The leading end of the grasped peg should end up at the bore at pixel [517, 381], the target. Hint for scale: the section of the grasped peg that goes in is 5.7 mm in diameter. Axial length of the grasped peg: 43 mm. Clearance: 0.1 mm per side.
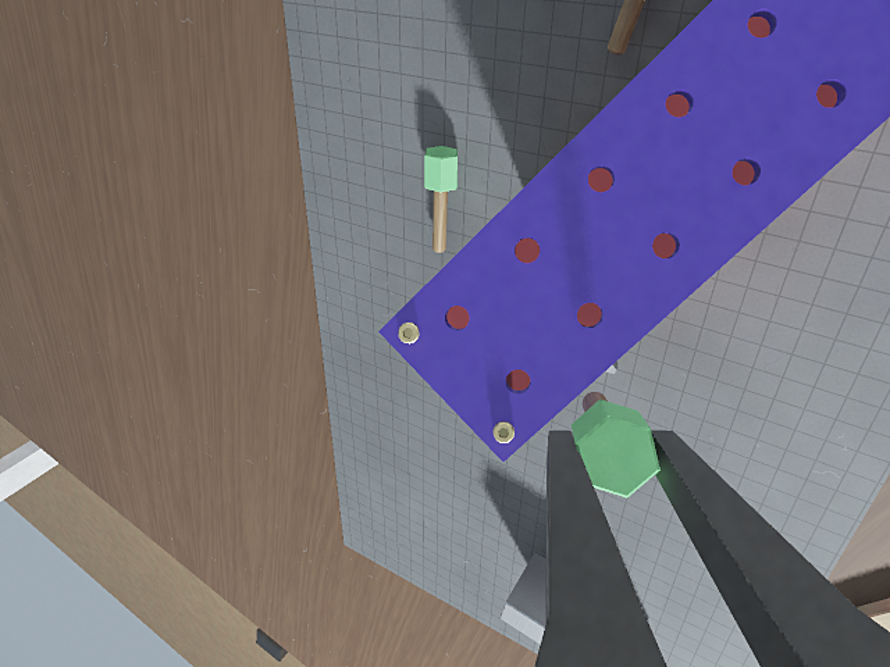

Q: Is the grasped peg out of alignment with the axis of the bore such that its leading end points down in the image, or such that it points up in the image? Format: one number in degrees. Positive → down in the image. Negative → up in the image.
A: 0
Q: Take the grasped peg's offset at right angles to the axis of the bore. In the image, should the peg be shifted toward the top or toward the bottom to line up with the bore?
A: Toward the top
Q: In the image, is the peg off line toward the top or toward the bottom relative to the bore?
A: Toward the bottom
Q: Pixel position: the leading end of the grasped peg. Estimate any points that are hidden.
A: x=594, y=402
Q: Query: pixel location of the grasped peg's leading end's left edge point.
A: x=585, y=402
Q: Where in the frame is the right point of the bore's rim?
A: x=530, y=382
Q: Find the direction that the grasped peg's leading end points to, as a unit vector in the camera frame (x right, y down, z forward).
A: [0.14, -0.11, 0.98]
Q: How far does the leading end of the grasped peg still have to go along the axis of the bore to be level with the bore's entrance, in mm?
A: Hard to tell when looking along the axis: about 0 to 11 mm. A look from the side would help.
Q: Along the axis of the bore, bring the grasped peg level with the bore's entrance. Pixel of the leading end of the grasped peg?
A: x=593, y=400
